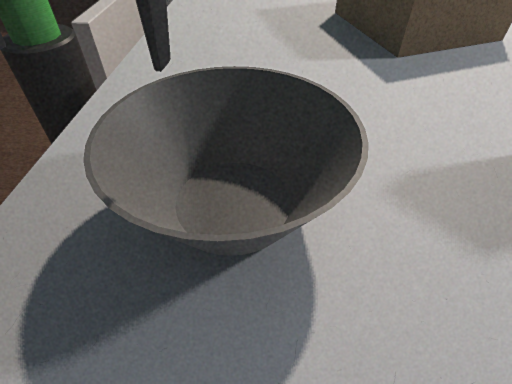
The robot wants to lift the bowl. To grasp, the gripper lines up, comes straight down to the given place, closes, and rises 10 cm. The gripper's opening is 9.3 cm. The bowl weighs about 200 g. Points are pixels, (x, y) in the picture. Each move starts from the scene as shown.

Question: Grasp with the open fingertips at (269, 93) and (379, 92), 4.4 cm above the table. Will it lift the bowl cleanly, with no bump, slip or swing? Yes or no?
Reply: No

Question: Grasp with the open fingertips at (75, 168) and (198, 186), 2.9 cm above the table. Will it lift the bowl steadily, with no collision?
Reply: No.

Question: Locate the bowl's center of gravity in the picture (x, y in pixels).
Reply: (231, 175)
